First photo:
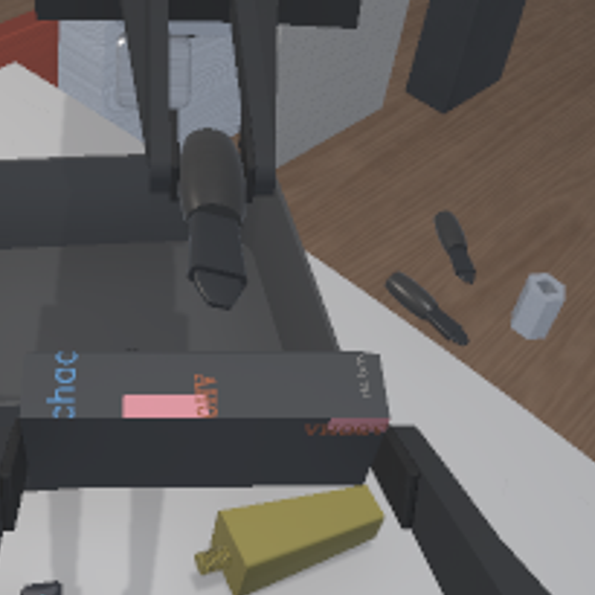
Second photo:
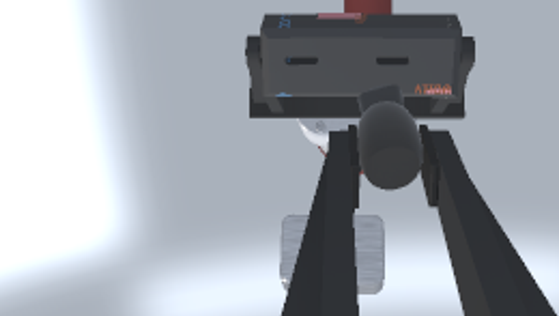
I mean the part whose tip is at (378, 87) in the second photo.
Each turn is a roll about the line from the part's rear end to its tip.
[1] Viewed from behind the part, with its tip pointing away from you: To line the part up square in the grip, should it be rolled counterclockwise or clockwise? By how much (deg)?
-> clockwise, 16°

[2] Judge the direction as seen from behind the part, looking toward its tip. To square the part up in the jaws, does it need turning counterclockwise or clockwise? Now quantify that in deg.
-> clockwise, 16°

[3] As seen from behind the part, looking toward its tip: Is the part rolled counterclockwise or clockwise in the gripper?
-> counterclockwise

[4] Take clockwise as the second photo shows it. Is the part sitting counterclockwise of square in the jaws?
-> yes

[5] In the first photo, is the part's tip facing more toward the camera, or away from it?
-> toward
